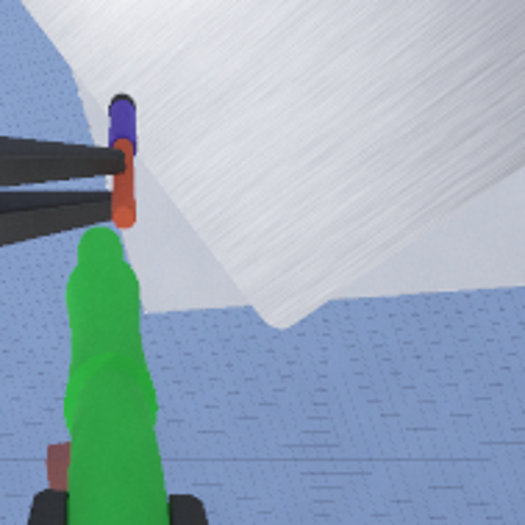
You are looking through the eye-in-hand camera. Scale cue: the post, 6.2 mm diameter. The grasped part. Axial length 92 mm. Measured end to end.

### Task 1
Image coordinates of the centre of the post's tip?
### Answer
(124, 217)
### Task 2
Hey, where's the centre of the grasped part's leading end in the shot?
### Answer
(100, 250)
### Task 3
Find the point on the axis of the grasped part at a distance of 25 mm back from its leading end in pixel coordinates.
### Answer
(104, 308)
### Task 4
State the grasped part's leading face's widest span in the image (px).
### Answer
51 px
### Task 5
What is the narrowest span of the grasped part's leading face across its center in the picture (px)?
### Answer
45 px
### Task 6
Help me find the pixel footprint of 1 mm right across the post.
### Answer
3.9
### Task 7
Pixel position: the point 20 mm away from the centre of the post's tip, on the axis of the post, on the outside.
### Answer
(124, 264)
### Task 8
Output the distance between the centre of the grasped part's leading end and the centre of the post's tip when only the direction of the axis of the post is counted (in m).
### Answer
0.0156 m
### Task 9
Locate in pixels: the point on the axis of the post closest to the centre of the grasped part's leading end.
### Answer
(124, 252)
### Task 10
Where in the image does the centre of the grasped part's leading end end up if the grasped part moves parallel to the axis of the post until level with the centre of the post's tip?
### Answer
(101, 215)
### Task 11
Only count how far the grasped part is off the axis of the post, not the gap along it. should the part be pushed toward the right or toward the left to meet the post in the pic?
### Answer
toward the right
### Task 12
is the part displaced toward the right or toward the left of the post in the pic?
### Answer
toward the left
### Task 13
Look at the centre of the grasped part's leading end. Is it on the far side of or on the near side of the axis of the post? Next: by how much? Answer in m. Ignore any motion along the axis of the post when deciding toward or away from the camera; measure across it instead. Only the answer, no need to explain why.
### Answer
near side, 0.0003 m
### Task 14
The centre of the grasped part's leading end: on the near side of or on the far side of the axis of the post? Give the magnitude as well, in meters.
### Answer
near side, 0.0003 m
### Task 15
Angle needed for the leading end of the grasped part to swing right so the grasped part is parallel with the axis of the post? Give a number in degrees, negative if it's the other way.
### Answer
+3
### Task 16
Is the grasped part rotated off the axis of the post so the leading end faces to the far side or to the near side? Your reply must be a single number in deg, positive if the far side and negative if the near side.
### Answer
+5
